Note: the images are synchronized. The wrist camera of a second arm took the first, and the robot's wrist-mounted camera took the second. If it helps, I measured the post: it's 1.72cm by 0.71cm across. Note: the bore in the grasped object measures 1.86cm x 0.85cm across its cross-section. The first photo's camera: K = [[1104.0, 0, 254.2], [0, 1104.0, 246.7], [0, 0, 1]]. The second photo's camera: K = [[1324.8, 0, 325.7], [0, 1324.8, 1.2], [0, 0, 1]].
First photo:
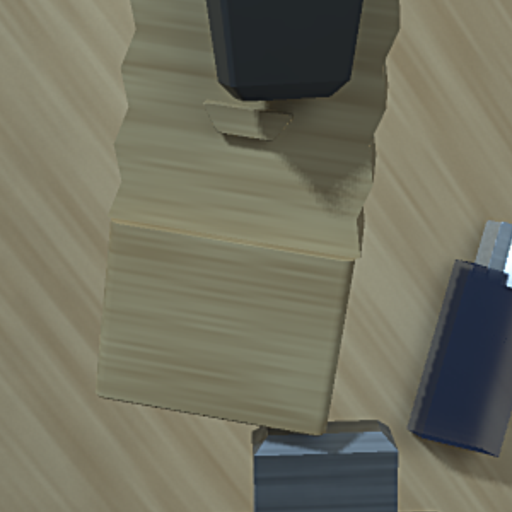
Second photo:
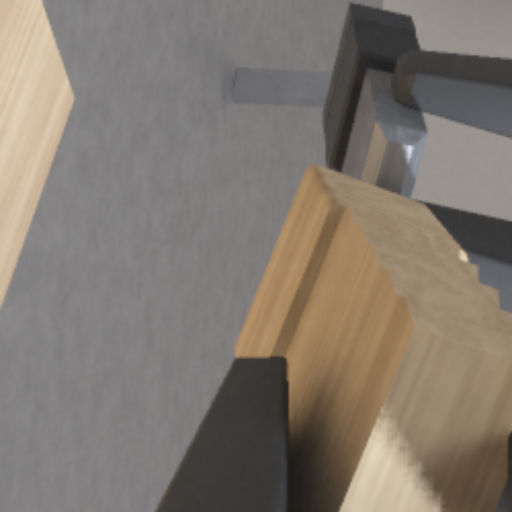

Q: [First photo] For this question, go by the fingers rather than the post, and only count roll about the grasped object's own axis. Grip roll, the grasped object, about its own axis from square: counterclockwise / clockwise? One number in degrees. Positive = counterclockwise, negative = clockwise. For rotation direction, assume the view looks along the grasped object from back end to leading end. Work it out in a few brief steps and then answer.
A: Across its leading end, its midline runs from (111, 366) to (329, 404)
Square in the fingers, that would run from (108, 386) to (323, 384)
So it's rolled about 23° clockwise
=> -23
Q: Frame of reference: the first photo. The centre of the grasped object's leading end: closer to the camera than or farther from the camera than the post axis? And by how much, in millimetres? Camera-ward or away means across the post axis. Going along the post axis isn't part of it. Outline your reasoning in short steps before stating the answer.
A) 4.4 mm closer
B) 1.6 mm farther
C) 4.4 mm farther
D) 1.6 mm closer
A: The first photo: leading end at (219, 385), post at (323, 427)
The second photo: leading end at (331, 280), post at (387, 190)
Let g be the gap along the axis, d the offset away from the first photo's camera, and s the offset to the right in the first photo
s ≈ -12.7 mm
In the first photo it looks 5.1 mm out along the axis: 0.91 g + 0.41 d + 0.02 s = 5.1
In the second photo it looks -9.4 mm across the axis (right is positive): -0.9 d + 0.43 s = -9.4
Solving: g = 3.9 mm, d = 4.4 mm
=> C
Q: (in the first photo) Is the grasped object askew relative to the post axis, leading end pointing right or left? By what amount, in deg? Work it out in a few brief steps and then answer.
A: Leading end at (219, 385)
30 mm back along its center line: (250, 153)
If it were straight, that would be at (212, 147)
The difference has a component of 38.1 px right
At about 8.56 px/mm, that's 38.1 / 8.56 = 4.5 mm
Its back end leans asin(4.5 / 30) = 9° that way, so its leading end points left
=> 9° left
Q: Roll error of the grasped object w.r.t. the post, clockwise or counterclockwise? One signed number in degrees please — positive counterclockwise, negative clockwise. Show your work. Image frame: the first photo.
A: Across its leading end, its midline runs from (111, 366) to (329, 404)
Matched to the post, that would run from (107, 374) to (329, 396)
So it's rolled about 9° clockwise
=> -9
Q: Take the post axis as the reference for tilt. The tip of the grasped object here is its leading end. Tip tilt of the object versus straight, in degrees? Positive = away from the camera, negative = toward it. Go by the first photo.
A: +5°
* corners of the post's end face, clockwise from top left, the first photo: (266, 423), (377, 419), (381, 431), (268, 435)
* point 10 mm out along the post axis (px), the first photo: (323, 349)
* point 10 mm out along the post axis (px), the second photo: (392, 219)
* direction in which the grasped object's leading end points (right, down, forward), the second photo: [-0.13, -0.10, 0.99]
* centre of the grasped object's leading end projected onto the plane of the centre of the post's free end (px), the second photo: (331, 268)
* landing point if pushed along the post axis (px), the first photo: (220, 414)
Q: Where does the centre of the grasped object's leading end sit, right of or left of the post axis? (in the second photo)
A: left
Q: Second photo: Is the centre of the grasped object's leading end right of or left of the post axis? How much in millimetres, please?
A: 8.7 mm left
